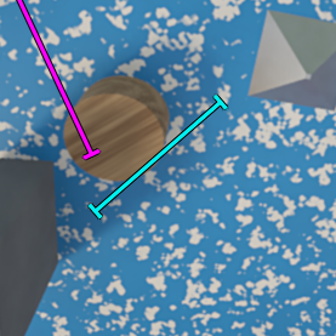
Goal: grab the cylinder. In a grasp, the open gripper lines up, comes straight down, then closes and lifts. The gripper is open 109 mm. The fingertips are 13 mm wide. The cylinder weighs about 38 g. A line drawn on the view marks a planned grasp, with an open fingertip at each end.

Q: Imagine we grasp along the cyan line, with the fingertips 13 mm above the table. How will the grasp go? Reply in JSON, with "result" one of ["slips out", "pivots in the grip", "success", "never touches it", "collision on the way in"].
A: {"result": "slips out"}
